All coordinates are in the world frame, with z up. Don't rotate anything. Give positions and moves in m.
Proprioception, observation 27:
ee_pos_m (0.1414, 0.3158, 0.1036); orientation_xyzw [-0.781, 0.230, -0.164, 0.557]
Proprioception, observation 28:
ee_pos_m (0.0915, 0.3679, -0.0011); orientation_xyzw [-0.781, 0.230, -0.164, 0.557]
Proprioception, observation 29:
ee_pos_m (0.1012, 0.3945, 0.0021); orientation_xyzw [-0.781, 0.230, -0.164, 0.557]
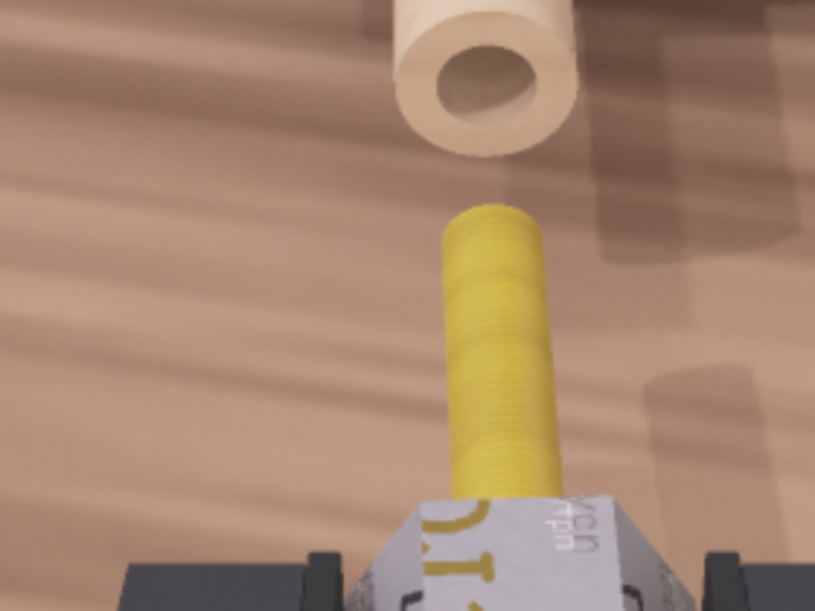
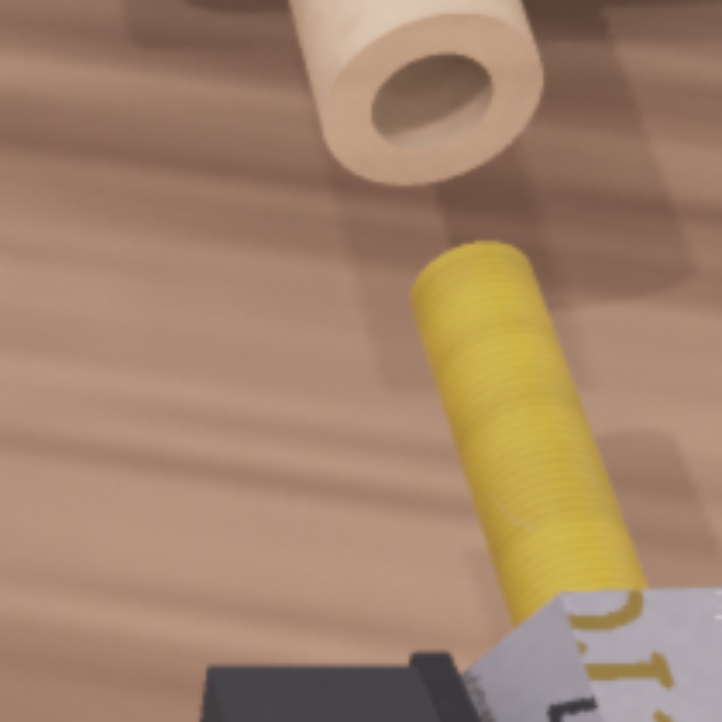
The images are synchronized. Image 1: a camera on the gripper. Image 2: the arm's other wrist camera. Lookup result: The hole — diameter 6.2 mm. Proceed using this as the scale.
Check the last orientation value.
[-0.781, 0.230, -0.164, 0.557]

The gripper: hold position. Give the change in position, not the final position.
(0.0000, 0.0000, 0.0000)

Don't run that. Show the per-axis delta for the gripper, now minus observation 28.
(0.0097, 0.0266, 0.0032)
